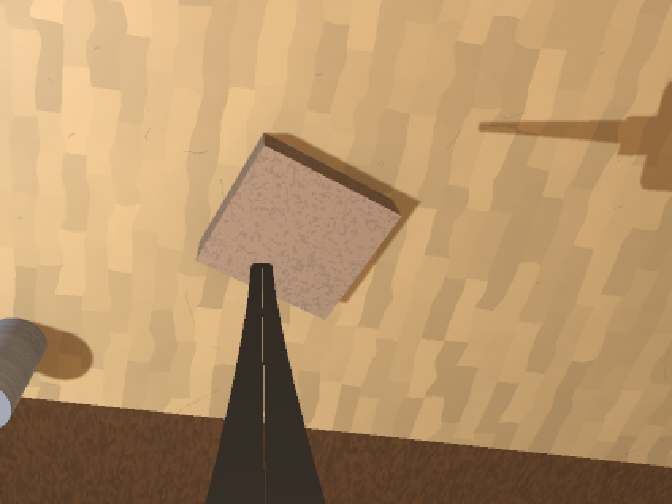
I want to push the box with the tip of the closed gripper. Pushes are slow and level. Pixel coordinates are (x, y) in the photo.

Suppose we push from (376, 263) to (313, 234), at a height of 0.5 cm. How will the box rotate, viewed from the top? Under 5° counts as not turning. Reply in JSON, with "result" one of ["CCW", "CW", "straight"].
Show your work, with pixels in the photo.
In the photo, it goes mostly left.
The center of mass is at (295, 229). Projected to the push's height, it's at (294, 224).
The push's line passes through the center of mass.
Pushing left, through the center of mass, slides it with almost no turn.
Answer: {"result": "straight"}
